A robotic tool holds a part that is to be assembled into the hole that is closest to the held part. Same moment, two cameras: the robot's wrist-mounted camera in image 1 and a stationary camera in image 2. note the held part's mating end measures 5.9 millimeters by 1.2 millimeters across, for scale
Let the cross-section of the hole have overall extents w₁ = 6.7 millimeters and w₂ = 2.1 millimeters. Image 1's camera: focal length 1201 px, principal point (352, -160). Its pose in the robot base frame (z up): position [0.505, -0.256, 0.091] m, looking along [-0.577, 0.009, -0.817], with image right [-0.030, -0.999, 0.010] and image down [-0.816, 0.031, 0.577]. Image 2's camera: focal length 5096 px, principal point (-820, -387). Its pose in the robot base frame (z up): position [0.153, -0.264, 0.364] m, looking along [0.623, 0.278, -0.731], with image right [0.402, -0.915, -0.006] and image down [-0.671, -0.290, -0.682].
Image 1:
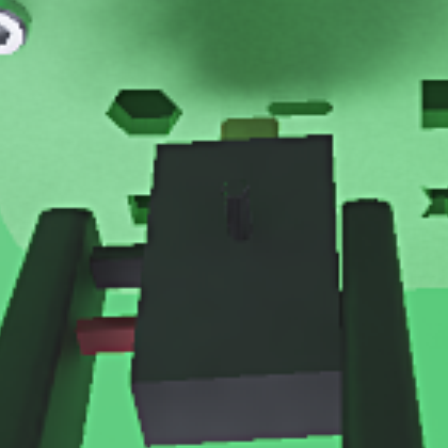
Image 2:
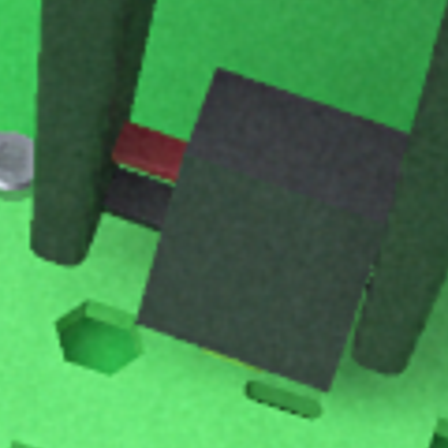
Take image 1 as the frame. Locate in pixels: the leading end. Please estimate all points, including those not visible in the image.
(250, 121)
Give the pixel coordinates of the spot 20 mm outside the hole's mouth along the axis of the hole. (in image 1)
(293, 280)
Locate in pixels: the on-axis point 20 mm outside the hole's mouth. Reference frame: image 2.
(320, 259)
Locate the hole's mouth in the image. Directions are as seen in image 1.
(299, 108)
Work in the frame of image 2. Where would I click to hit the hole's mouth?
(283, 400)
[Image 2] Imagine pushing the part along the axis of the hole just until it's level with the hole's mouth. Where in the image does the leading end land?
(229, 373)
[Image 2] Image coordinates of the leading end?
(233, 357)
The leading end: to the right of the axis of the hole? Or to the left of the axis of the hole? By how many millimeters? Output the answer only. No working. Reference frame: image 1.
5 mm left
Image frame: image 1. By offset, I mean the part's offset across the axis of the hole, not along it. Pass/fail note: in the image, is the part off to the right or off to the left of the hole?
Off to the left
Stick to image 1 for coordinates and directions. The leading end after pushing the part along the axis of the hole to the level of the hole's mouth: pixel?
(251, 104)
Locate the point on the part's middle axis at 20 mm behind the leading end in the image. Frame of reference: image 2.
(277, 218)
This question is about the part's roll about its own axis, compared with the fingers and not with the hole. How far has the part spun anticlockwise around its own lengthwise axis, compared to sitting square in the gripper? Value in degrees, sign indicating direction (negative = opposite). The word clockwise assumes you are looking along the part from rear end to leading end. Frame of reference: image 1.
0
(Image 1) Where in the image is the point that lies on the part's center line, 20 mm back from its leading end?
(244, 298)
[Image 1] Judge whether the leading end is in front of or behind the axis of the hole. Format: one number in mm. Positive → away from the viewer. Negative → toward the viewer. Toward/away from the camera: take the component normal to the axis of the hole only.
0
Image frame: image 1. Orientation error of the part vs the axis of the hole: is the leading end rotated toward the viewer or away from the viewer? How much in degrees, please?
0°
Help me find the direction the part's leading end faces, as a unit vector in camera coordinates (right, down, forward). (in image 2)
[-0.03, 0.67, 0.74]
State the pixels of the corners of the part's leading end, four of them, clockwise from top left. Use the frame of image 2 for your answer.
(201, 340), (268, 364), (264, 375), (197, 351)
